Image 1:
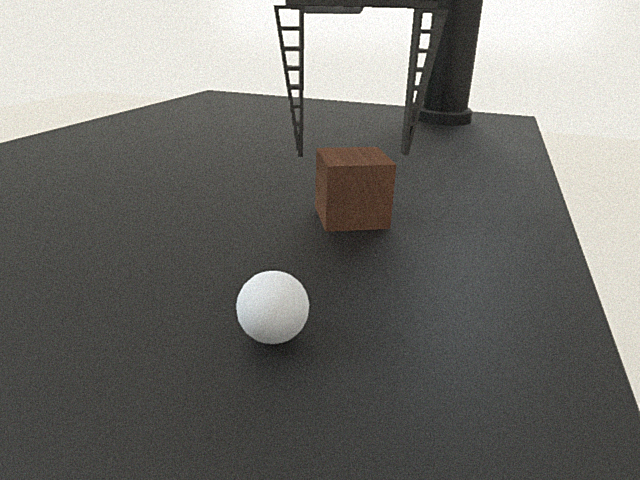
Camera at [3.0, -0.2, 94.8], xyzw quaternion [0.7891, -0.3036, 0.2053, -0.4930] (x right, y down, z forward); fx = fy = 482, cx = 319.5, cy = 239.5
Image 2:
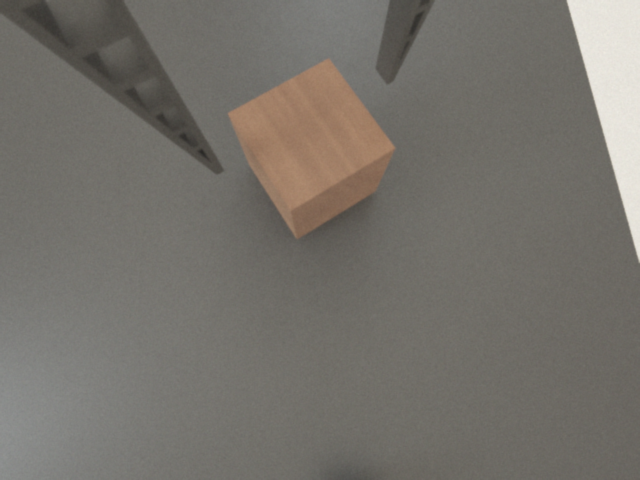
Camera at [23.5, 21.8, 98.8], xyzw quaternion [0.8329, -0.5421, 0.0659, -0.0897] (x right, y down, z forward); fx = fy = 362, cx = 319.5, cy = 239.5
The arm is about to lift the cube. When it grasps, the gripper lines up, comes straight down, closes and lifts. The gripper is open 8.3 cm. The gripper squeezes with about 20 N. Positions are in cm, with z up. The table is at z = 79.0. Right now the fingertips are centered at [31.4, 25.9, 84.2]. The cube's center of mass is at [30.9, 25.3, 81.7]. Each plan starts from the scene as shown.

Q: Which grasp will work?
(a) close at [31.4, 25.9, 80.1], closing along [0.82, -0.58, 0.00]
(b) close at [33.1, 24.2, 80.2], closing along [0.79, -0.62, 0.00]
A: (a)

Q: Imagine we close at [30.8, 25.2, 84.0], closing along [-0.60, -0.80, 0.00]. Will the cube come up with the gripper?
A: Yes

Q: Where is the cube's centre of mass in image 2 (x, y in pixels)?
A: [311, 157]

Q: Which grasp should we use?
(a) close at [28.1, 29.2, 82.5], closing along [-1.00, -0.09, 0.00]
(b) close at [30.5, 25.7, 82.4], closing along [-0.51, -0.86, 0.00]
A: (b)

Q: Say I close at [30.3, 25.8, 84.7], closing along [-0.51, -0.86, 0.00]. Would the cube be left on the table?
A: Yes

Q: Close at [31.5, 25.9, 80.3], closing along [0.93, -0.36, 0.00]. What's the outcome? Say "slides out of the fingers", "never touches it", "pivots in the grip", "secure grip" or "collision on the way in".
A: secure grip
